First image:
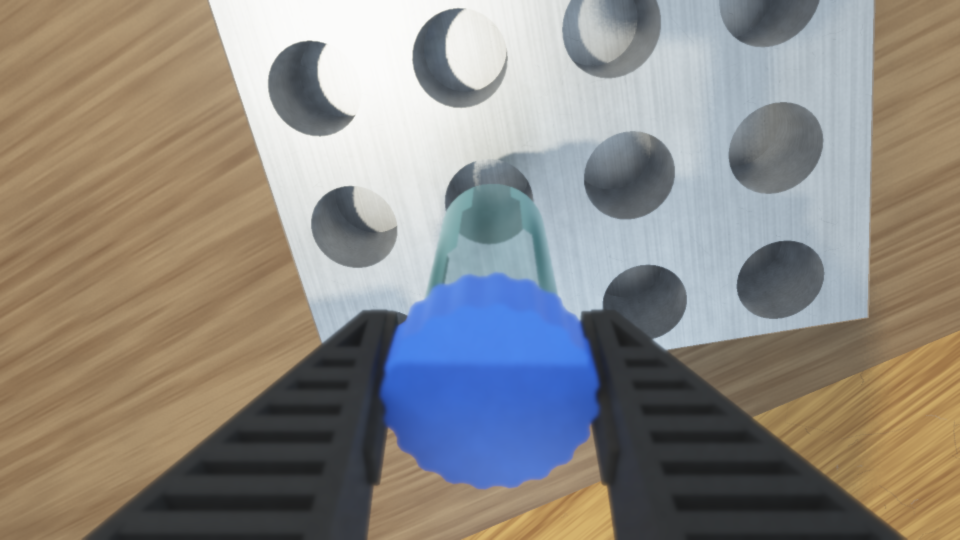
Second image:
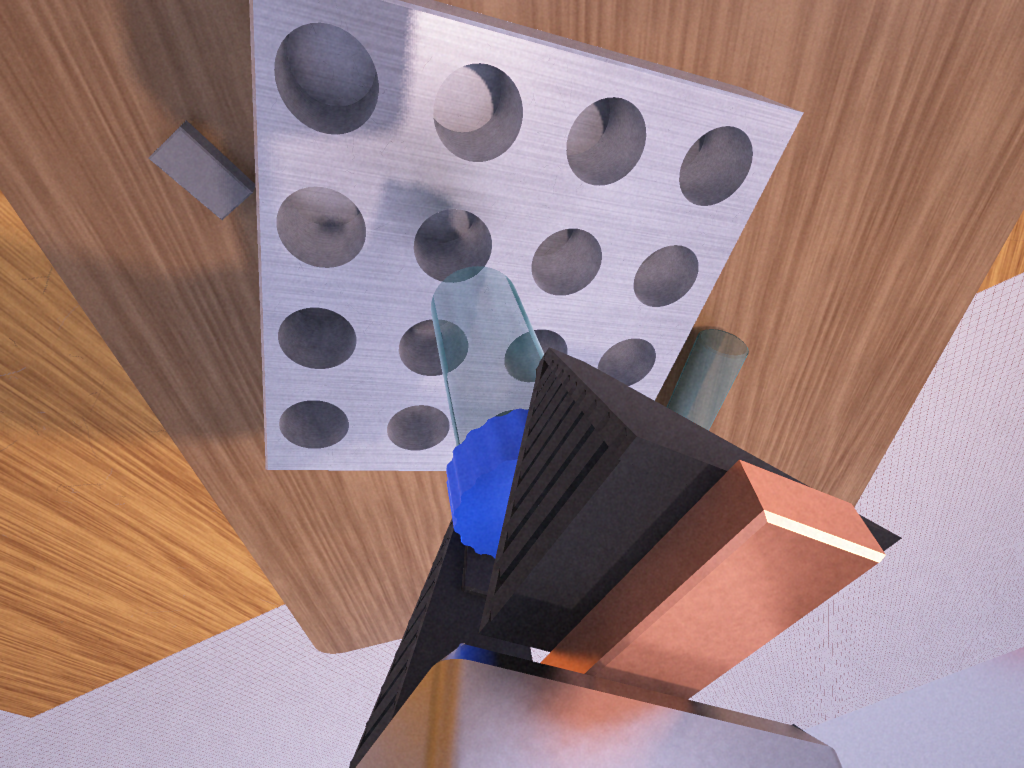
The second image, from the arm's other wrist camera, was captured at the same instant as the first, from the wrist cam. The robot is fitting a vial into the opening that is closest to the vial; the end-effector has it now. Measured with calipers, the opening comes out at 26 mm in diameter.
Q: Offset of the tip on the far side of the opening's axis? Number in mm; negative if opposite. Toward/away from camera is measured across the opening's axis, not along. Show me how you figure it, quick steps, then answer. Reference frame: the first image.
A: The first image: tip at x=492, y=232, opening at x=489, y=202
The second image: tip at x=474, y=304, opening at x=453, y=247
Let g be the gap along the axis, d the offset away from the first image's camera, and s the offset to the right in the first image
s ≈ 1.3 mm
In the first image it looks 7.3 mm out along the axis: 0.29 g + 0.96 d - 0.01 s = 7.3
In the second image it looks 16.9 mm out along the axis: 0.44 g - 0.56 d + 0.7 s = 16.9
Solving: g = 33.3 mm, d = -2.4 mm
Answer: -2.4
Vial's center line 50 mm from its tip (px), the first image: x=491, y=327
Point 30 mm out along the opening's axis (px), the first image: x=487, y=237
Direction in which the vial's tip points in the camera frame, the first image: [0.02, -0.39, 0.92]
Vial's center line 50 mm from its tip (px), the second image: x=511, y=423
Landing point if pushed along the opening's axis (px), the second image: x=458, y=253
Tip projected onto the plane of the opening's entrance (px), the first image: x=493, y=194
